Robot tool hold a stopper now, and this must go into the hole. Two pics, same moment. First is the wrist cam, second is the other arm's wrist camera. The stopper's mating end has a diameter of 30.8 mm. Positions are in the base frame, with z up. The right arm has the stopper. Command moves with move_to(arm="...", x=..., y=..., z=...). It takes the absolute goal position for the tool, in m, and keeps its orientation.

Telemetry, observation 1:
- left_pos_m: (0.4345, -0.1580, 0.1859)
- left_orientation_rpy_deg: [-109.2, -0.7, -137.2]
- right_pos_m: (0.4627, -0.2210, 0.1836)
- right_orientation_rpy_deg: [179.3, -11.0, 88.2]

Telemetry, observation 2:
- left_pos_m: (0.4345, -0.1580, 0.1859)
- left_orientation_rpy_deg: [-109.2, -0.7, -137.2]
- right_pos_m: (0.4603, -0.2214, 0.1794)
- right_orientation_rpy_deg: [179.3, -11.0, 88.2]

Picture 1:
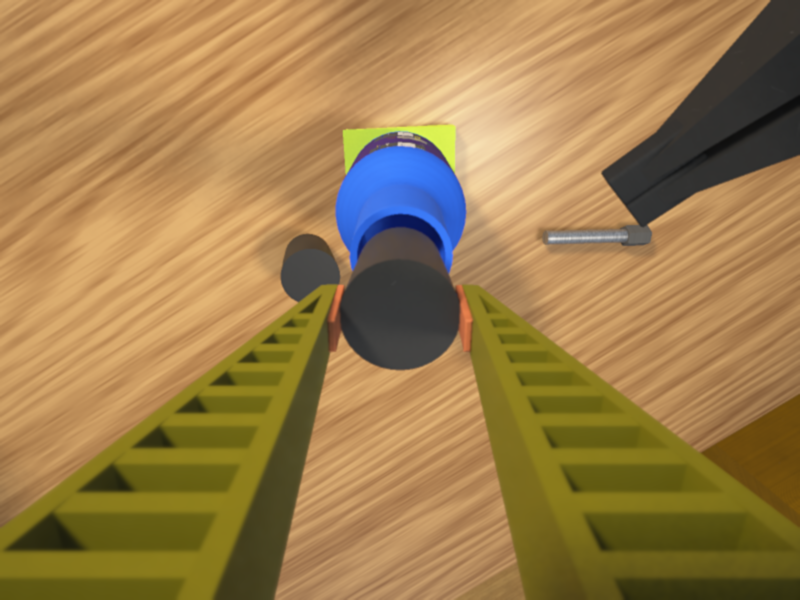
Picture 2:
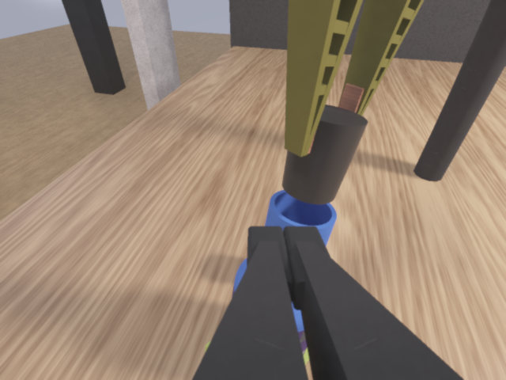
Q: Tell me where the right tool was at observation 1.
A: (0.4627, -0.2210, 0.1836)
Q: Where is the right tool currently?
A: (0.4603, -0.2214, 0.1794)
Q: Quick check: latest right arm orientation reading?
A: [179.3, -11.0, 88.2]
